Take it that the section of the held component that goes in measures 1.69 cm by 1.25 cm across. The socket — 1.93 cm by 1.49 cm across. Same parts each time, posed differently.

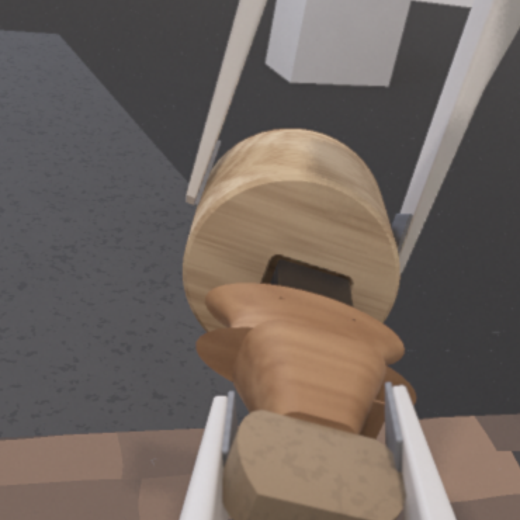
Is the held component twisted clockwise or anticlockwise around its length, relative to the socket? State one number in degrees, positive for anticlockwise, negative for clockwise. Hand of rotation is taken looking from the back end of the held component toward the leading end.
0
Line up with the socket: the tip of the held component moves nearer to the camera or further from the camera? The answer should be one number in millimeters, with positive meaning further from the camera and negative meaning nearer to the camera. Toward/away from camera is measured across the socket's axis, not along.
0.8
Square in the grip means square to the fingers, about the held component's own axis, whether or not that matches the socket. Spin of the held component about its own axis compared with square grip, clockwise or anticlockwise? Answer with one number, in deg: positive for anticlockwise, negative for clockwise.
-22
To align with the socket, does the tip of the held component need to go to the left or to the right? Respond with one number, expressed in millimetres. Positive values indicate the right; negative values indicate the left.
-0.7
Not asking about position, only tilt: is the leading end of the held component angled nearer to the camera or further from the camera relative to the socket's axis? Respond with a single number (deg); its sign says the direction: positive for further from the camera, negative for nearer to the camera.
0
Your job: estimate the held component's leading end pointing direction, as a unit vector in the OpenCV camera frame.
[-0.09, -0.44, 0.89]

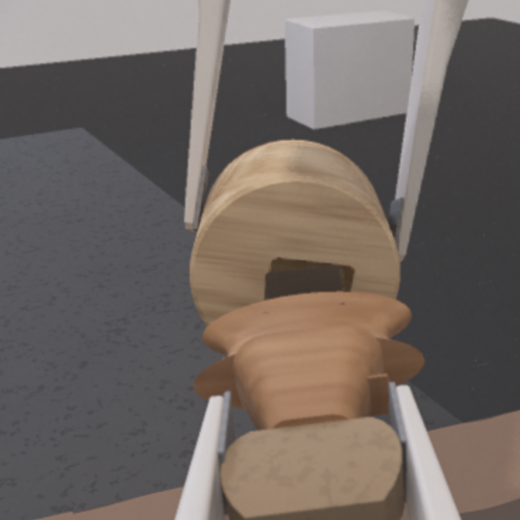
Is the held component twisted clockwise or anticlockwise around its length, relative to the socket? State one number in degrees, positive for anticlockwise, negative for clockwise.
14
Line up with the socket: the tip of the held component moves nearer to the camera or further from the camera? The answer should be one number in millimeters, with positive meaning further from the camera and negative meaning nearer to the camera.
2.5
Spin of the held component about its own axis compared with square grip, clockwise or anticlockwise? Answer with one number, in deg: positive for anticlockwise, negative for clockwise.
4
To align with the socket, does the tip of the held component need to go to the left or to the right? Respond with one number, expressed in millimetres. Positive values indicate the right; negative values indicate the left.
0.9
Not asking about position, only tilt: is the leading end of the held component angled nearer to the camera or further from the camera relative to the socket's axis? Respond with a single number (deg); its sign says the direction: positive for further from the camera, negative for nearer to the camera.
-4
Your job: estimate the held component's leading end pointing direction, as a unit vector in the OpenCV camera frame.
[-0.09, -0.44, 0.89]

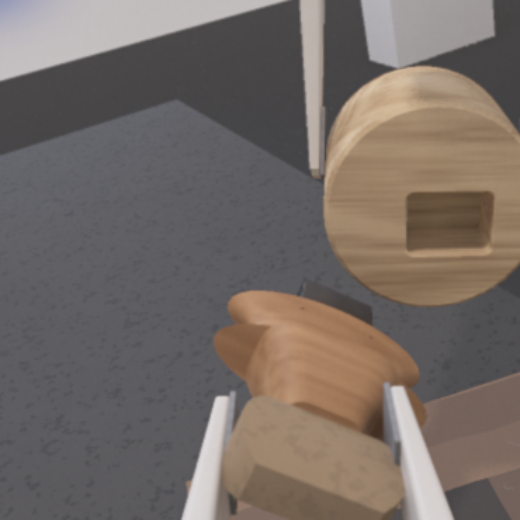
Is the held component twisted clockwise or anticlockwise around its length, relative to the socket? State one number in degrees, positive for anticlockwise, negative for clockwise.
-26
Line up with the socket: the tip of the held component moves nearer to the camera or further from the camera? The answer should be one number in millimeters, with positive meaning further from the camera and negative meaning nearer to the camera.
-17.1
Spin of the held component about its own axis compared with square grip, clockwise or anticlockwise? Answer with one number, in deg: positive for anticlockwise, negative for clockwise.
-26
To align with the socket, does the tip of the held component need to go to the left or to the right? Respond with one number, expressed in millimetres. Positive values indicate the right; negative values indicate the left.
30.0
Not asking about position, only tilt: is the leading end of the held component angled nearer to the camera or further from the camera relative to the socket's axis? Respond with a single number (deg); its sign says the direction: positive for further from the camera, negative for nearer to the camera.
7
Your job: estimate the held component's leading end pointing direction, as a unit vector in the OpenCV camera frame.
[-0.01, -0.33, 0.94]

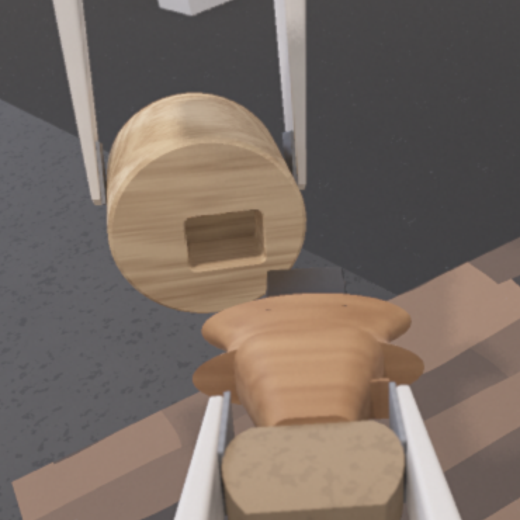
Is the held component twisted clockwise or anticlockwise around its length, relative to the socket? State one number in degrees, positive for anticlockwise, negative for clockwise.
0
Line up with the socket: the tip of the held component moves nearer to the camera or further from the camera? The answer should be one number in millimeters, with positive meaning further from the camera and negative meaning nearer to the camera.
-3.8
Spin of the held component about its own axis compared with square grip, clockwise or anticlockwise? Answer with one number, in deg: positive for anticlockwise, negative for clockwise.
0
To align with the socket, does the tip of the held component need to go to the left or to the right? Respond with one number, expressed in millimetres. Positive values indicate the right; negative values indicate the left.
-13.8
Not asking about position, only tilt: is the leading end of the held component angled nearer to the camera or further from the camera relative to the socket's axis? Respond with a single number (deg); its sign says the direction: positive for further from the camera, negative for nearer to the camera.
7
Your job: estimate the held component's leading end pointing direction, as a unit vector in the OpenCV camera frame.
[-0.09, -0.44, 0.89]

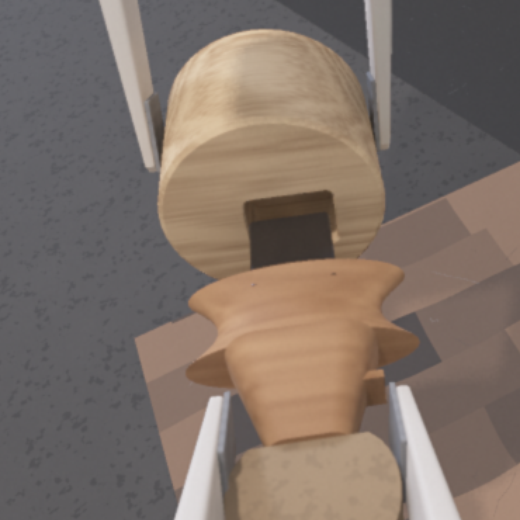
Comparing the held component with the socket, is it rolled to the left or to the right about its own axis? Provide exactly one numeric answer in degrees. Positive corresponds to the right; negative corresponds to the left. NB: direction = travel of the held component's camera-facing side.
0
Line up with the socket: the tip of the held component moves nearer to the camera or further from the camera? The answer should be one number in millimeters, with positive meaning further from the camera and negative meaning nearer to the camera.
-0.2
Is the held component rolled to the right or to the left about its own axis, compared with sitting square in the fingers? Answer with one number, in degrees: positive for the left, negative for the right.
6
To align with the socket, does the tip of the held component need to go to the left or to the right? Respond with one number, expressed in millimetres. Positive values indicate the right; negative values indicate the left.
0.2
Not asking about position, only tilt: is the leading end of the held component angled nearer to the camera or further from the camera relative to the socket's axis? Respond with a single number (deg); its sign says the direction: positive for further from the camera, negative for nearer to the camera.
0
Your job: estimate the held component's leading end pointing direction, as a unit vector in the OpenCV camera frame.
[-0.12, -0.71, 0.70]

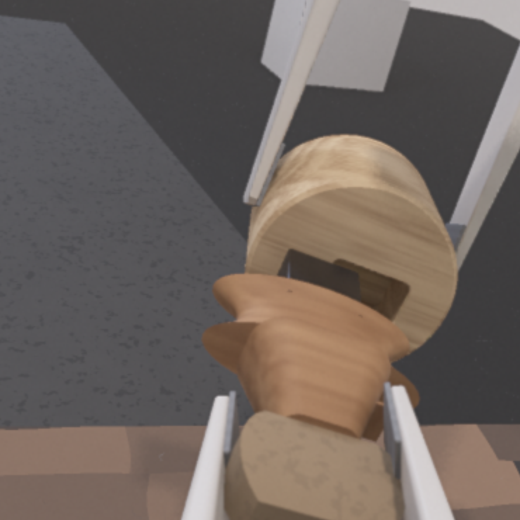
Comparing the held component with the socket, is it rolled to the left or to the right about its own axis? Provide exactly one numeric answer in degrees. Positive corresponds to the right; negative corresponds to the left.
0
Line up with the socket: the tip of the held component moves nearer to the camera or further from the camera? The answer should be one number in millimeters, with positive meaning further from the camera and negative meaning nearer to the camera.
6.5
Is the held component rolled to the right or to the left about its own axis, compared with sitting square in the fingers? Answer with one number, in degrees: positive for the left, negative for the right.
-24
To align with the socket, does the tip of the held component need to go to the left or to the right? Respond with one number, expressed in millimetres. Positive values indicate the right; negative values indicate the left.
10.2
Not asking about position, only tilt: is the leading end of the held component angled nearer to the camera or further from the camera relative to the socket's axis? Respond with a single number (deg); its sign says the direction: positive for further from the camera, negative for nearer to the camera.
-3
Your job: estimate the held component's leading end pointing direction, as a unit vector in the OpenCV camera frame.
[-0.06, -0.49, 0.87]

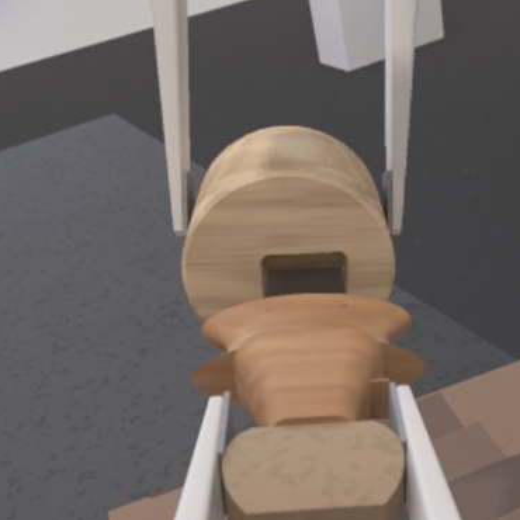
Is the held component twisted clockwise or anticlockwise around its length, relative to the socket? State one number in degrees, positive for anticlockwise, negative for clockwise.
0
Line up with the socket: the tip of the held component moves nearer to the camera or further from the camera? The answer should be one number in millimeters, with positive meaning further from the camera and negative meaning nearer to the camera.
0.0
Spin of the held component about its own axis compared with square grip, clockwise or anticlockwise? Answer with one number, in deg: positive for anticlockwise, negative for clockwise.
0
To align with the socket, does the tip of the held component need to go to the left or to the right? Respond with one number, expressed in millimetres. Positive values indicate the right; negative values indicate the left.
0.0
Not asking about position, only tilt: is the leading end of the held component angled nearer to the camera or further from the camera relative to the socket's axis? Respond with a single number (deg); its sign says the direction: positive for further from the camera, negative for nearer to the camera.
0
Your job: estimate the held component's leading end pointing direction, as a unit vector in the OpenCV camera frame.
[-0.09, -0.44, 0.89]

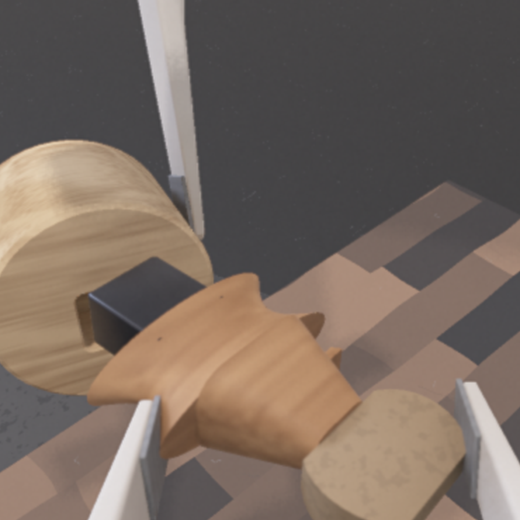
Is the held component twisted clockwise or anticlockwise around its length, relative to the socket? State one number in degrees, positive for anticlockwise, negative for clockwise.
0
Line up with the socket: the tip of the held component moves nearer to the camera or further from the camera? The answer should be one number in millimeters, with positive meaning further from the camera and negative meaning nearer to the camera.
13.6
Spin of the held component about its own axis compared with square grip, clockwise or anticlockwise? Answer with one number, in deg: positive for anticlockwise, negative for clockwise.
-9
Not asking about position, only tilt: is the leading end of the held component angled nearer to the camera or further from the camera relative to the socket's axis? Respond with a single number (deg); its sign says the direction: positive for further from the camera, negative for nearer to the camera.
-14
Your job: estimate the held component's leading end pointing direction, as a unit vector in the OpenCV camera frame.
[-0.81, -0.43, 0.40]
